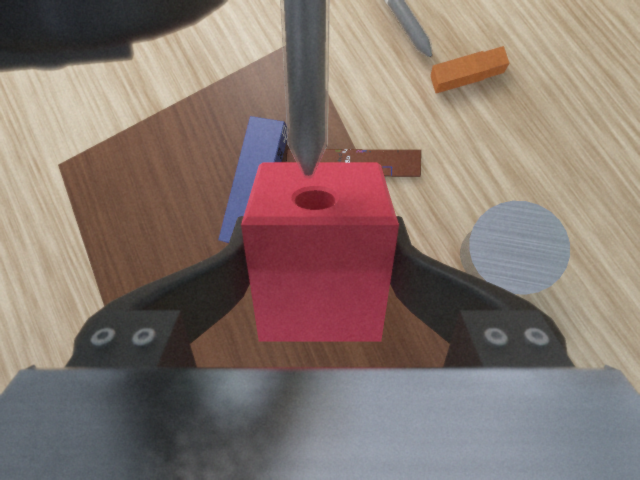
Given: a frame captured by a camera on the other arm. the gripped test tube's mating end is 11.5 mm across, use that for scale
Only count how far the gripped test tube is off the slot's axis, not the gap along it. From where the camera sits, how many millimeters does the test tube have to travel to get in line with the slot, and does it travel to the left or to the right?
2.0 mm, to the right

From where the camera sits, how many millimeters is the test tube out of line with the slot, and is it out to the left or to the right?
2.0 mm, to the left

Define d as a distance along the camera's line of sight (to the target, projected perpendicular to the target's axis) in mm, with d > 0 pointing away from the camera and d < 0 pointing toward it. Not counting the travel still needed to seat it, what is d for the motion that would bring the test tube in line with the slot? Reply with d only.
1.5
